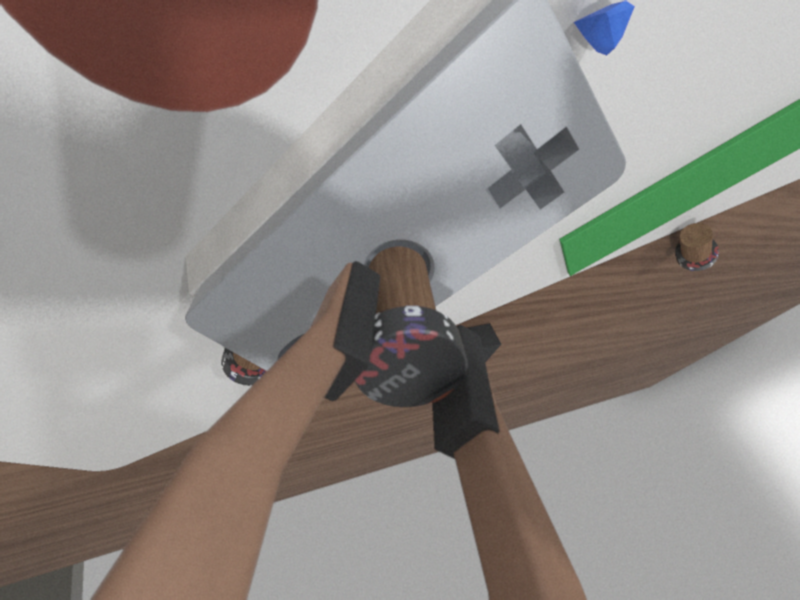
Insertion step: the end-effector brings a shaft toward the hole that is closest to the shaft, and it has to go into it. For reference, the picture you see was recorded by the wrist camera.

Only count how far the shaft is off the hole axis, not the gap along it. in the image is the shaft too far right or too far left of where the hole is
too far left
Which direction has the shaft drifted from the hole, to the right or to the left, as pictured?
It has drifted to the left.
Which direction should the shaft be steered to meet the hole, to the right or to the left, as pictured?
It should be steered to the right.
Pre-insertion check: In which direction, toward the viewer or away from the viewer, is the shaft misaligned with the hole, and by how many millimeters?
Toward the viewer, 0.8 mm
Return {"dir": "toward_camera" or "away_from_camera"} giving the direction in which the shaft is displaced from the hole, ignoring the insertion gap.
{"dir": "toward_camera"}
